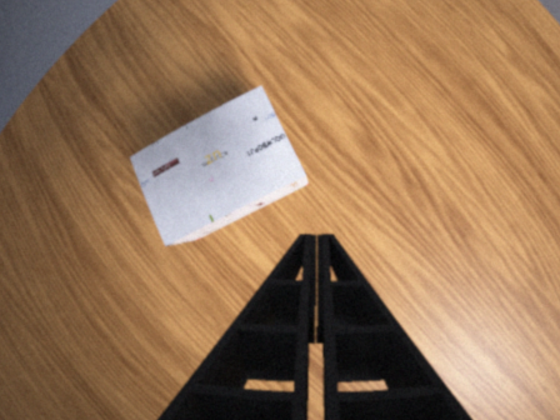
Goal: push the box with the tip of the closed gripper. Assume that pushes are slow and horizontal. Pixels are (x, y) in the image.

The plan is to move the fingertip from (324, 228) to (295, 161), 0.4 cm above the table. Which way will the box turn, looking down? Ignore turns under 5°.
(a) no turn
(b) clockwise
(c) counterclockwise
c
